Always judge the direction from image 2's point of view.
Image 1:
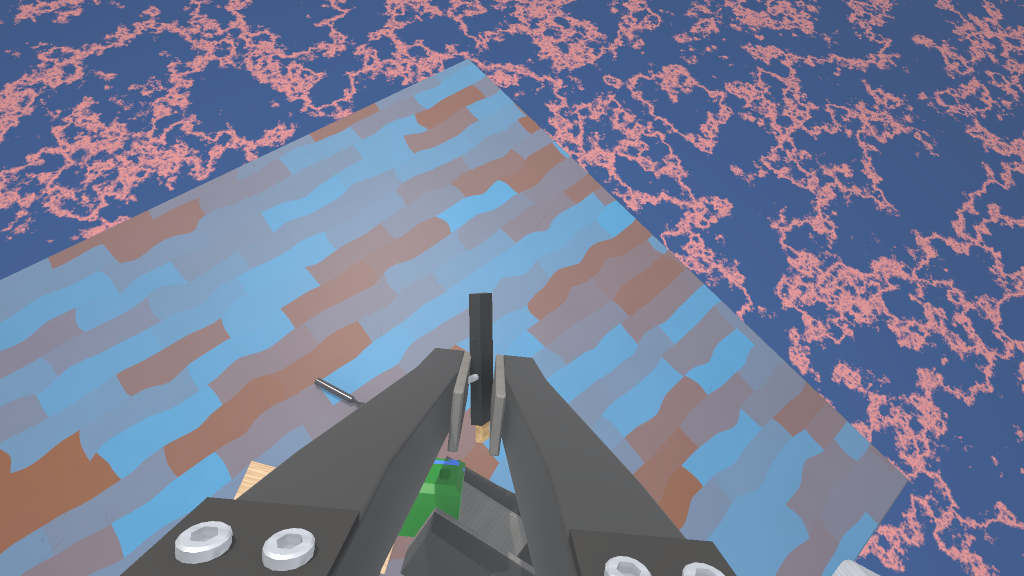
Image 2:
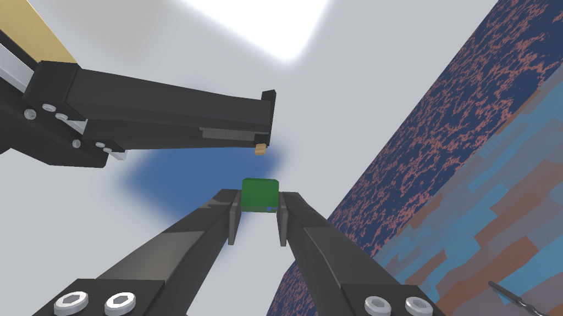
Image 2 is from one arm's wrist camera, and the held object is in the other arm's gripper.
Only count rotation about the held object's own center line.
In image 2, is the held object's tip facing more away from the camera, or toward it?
Toward

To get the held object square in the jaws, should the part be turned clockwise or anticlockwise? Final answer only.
Clockwise
